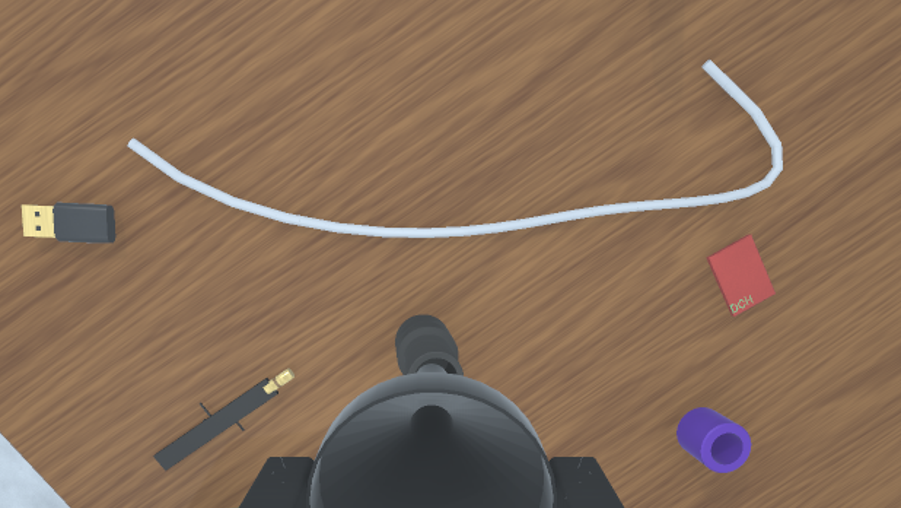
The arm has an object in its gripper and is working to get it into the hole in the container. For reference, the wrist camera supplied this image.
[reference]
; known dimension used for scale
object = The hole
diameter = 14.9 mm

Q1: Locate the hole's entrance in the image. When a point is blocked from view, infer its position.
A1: (435, 379)
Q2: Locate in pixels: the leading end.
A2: (431, 378)
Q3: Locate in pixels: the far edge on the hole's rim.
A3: (442, 399)
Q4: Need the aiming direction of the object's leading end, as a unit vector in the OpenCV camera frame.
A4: [0.00, -0.23, 0.97]
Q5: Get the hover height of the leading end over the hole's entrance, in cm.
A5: 0.1 cm
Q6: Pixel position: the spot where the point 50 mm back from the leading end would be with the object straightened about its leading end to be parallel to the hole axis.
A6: (449, 435)
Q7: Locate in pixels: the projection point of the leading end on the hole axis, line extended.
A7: (436, 380)
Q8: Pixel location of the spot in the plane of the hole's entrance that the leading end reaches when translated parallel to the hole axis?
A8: (431, 378)
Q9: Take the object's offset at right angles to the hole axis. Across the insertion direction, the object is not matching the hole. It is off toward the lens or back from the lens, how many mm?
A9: Toward the lens, 1 mm.
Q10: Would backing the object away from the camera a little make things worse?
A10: No
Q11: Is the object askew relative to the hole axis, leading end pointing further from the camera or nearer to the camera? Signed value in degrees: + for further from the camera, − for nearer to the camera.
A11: -1
